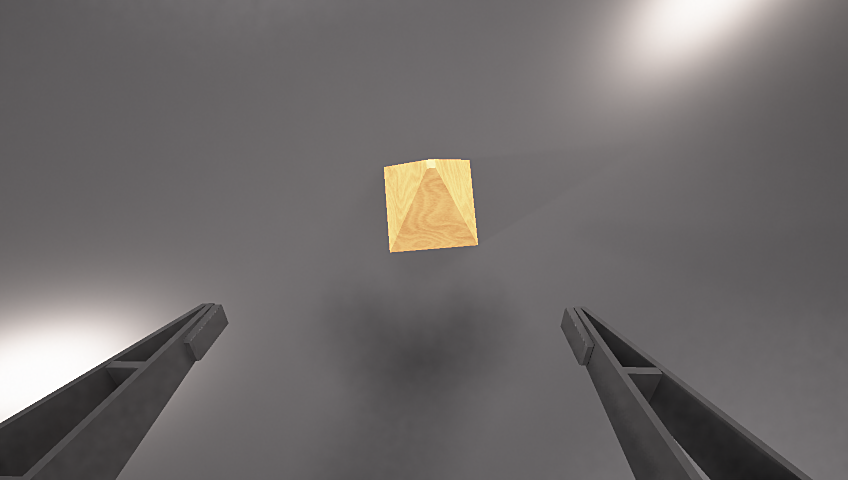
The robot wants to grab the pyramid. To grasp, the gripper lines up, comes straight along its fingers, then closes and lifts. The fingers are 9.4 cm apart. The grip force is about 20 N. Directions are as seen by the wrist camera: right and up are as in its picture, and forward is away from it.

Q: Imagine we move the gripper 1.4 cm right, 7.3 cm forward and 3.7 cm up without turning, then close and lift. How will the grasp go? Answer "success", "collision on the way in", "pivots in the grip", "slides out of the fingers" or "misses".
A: success

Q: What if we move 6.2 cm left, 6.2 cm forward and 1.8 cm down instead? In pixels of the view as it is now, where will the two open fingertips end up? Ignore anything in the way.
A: [171, 323] and [373, 325]

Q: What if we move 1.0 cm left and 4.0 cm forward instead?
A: [260, 291] and [496, 293]

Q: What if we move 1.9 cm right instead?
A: [295, 313] and [632, 316]

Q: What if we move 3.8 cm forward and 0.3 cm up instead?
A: [282, 284] and [522, 286]

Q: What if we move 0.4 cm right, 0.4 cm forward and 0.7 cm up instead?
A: [247, 288] and [571, 290]

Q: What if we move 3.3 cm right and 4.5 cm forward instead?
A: [369, 289] and [596, 291]

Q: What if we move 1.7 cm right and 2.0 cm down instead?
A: [286, 385] and [623, 389]
